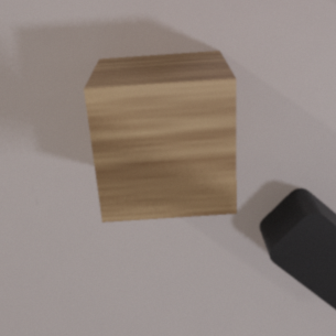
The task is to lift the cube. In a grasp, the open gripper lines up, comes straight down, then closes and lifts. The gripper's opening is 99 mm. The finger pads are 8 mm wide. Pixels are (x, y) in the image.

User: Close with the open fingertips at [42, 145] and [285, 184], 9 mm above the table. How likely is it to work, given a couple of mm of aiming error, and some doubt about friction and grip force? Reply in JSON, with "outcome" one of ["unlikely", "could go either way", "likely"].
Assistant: {"outcome": "likely"}
